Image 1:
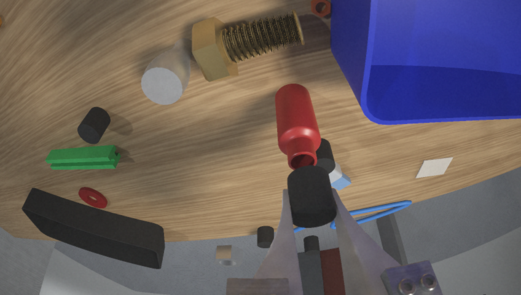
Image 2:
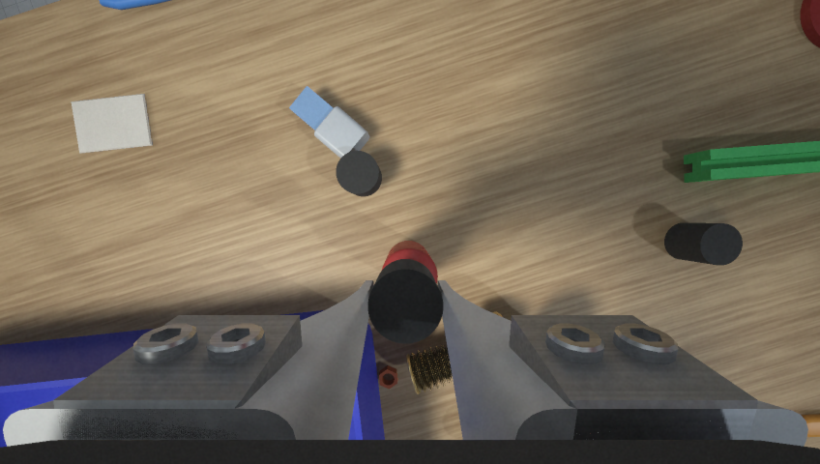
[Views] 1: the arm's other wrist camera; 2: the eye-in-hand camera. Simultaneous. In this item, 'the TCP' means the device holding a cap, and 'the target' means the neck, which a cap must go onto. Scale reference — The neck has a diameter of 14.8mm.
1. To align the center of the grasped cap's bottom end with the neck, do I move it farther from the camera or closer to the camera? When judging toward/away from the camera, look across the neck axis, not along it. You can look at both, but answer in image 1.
Closer
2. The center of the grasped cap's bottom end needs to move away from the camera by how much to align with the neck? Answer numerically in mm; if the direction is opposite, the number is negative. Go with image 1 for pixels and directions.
-0.9
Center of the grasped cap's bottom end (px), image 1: (308,178)
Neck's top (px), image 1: (302,162)
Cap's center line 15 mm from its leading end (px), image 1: (311,205)
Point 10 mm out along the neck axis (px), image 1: (304,178)
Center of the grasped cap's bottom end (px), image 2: (405,288)
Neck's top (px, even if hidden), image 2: (409,284)
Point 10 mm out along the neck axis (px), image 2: (410,290)
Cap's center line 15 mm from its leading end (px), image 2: (405,300)
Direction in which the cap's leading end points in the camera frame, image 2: [0.00, -0.05, 1.00]
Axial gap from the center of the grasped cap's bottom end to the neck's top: 9.8 mm
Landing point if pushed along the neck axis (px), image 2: (405,282)
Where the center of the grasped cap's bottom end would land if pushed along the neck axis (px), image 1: (305,163)
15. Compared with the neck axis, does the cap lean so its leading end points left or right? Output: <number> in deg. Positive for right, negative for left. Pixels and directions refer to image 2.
0.1
